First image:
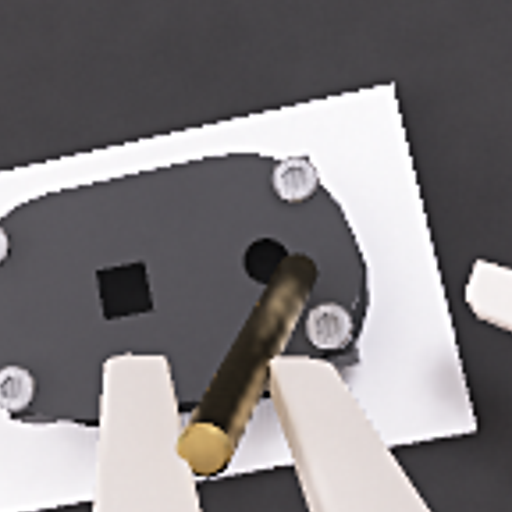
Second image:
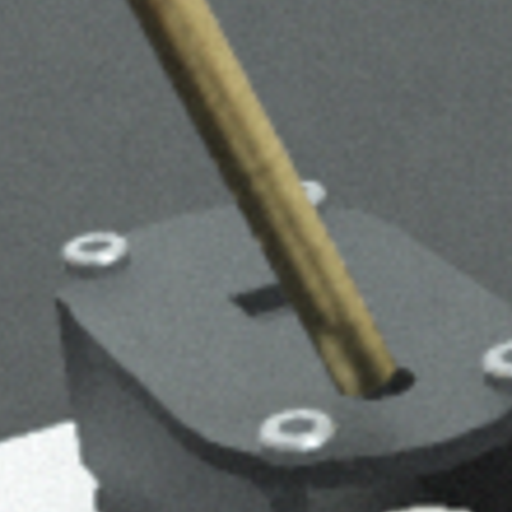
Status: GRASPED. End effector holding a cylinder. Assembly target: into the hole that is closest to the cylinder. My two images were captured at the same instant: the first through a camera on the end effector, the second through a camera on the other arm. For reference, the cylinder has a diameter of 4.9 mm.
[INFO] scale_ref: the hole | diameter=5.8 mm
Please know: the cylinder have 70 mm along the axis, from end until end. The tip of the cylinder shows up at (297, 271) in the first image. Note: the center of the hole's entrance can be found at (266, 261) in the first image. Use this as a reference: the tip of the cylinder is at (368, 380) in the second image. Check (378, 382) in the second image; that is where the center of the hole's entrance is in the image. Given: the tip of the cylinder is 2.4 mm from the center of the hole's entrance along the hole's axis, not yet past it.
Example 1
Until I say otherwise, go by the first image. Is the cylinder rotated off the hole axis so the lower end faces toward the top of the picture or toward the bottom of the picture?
Up

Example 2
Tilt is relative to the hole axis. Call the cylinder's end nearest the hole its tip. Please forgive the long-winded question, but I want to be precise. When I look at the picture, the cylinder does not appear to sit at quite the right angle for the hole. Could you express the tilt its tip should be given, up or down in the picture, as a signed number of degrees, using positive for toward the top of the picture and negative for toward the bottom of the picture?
-20°

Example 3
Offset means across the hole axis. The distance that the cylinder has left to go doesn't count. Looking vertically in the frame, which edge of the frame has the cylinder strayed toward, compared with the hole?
The bottom edge

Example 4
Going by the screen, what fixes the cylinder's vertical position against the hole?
Bring it higher

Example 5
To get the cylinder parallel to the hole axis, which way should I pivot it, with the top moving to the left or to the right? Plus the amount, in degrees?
3° right

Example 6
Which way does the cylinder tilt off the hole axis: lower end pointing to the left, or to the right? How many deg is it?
3° right
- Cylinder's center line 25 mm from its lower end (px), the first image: (271, 322)
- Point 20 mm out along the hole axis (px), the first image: (247, 238)
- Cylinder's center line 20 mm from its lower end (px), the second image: (251, 162)
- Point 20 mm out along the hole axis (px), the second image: (354, 140)
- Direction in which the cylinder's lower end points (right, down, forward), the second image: [0.40, 0.83, 0.39]
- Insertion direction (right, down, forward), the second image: [0.07, 0.93, 0.35]
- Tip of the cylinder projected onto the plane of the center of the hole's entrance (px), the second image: (371, 409)
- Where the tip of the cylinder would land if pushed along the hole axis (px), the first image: (299, 274)

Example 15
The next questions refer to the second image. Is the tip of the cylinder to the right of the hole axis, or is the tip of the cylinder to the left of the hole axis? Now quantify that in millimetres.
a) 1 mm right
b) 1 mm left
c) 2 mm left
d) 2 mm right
b

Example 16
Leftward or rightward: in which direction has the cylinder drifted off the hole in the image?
Leftward
